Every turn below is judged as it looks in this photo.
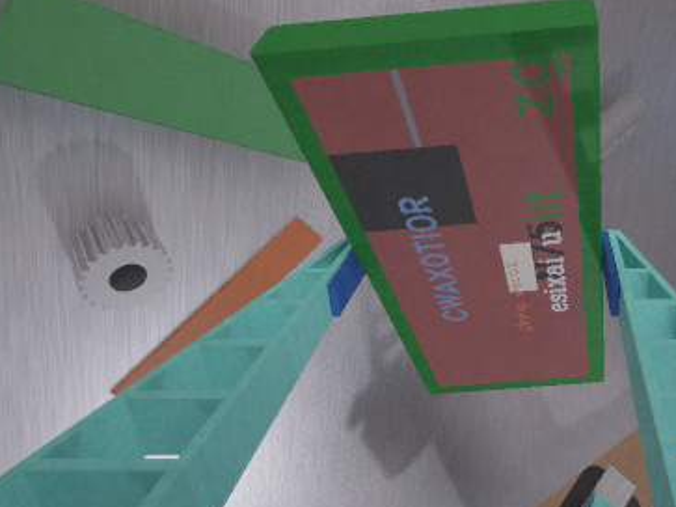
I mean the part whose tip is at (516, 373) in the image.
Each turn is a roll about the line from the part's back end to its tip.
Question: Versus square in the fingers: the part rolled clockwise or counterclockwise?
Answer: counterclockwise
